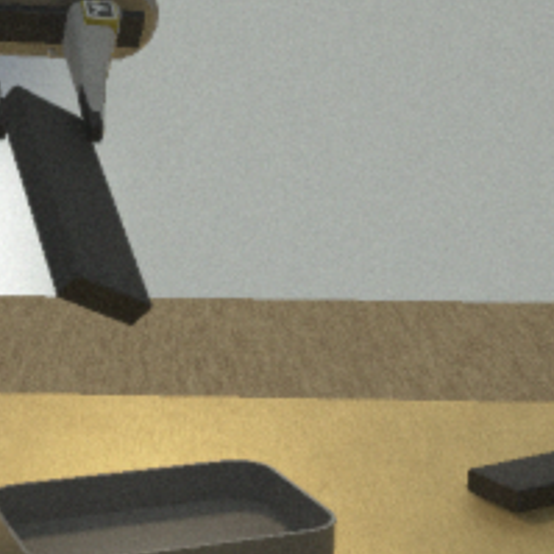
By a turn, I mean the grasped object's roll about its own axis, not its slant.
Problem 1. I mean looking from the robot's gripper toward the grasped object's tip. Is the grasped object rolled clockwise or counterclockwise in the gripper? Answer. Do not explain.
Counterclockwise

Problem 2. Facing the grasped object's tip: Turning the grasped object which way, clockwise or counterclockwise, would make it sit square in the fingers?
Counterclockwise
